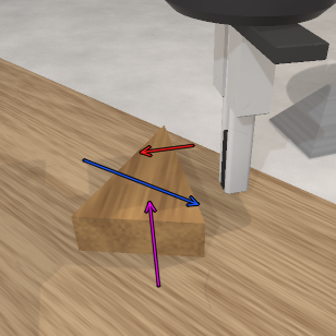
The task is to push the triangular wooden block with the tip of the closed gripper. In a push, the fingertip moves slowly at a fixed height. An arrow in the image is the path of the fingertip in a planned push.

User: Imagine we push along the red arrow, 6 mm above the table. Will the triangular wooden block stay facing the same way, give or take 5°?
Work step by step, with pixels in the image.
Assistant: The push goes from [193, 145] to [141, 152].
In the image, it goes mostly left.
The center of mass is at [149, 198]. Projected to the push's height, it's at [150, 205].
The push's line passes above the center of mass.
Pushing left, above the center of mass, turns it counterclockwise.
Answer: No.
